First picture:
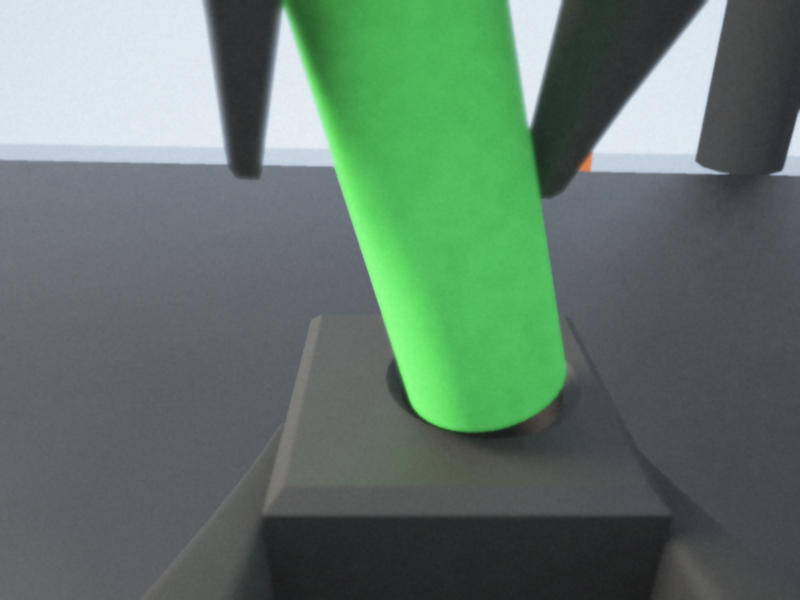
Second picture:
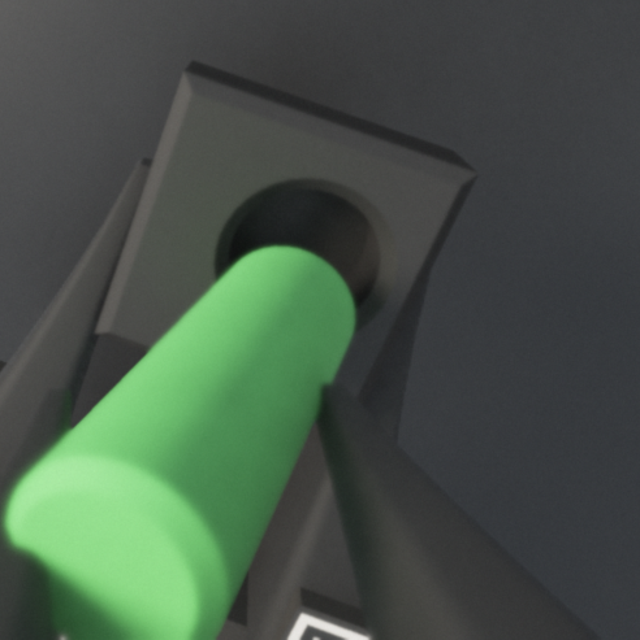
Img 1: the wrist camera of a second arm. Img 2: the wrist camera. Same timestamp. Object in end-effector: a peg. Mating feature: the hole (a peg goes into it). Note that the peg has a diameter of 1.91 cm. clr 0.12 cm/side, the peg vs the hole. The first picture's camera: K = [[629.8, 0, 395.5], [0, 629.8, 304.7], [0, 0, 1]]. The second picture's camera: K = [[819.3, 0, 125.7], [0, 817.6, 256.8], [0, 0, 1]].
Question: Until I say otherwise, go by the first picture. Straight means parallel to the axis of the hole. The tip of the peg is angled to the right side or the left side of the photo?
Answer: It is angled to the right side.
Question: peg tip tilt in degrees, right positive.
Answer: 14
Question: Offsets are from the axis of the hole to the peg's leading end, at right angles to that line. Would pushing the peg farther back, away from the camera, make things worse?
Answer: No
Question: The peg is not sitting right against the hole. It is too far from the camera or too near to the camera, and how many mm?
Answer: Too near to the camera, by 6 mm.
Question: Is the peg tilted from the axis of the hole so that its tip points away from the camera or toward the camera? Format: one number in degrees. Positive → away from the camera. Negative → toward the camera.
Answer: 6
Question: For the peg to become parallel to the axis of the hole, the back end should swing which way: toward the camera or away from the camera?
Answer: Away
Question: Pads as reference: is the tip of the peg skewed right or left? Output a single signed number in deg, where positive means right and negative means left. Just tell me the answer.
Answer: 24
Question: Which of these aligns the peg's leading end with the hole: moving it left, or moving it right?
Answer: Left
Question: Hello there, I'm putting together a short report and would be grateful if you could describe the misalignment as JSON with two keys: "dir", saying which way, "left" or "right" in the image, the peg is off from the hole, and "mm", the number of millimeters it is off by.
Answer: {"dir": "right", "mm": 1}
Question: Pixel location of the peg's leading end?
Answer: (487, 386)
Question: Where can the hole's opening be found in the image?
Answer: (482, 377)
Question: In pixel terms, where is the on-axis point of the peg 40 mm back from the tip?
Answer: (407, 51)
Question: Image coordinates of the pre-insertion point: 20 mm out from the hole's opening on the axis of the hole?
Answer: (492, 235)
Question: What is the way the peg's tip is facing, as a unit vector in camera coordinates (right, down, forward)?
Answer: [0.25, 0.83, 0.50]
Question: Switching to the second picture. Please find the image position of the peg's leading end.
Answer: (288, 307)
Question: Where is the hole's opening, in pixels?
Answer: (304, 265)
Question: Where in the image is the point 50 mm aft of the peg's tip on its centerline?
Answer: (156, 499)
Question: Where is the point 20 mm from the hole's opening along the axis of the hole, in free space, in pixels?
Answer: (312, 321)
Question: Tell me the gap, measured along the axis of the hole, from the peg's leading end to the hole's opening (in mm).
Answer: 2 mm
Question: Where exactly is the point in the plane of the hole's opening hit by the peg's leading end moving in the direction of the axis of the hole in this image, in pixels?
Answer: (287, 301)
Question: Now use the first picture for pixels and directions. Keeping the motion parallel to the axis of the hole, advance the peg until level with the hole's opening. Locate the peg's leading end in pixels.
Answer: (486, 403)
